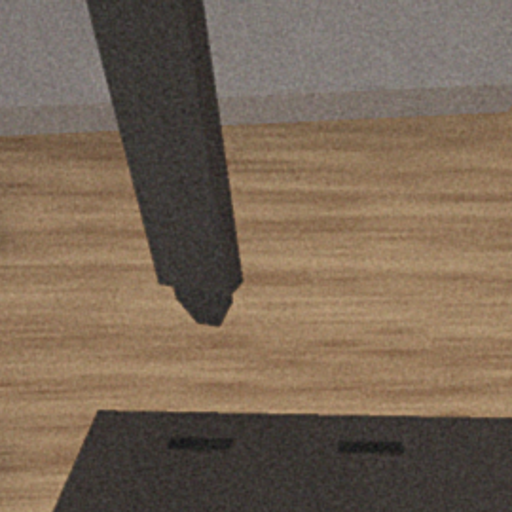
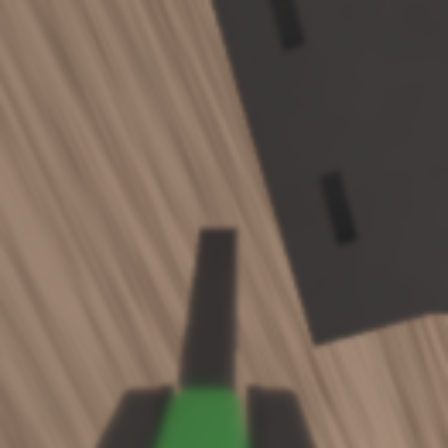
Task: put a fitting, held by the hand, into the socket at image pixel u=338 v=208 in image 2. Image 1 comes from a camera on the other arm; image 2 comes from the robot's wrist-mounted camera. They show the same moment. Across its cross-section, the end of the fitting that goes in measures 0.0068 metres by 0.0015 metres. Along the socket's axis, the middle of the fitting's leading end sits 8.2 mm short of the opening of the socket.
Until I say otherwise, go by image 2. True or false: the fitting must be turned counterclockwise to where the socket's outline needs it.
True

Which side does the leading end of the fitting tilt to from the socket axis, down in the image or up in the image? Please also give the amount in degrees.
0.8° up

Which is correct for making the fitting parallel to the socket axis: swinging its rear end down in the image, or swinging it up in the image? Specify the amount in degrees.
0.8° up

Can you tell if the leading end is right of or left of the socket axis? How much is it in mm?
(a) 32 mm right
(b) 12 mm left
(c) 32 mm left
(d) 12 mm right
b

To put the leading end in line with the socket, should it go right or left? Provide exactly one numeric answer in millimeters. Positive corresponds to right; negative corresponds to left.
12

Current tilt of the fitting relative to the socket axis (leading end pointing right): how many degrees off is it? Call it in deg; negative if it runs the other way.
-0.9

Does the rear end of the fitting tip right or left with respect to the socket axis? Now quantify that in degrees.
0.9° right

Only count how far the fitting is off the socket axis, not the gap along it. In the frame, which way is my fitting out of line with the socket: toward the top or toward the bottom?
bottom

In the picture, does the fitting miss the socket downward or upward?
It misses downward in the picture.
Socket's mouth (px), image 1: [199, 443]
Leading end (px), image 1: [209, 324]
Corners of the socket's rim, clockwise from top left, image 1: [169, 437], [233, 438], [230, 450], [165, 449]
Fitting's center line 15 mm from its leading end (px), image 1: [181, 185]
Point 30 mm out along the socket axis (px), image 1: [132, 148]
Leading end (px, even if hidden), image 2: [220, 259]
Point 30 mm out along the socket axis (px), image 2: [361, 297]
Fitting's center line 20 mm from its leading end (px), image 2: [214, 330]
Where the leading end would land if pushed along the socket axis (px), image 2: [223, 238]
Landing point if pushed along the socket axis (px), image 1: [219, 382]

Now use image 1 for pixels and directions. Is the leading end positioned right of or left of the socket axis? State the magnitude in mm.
4 mm right

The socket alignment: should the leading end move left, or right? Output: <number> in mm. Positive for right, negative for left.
-4
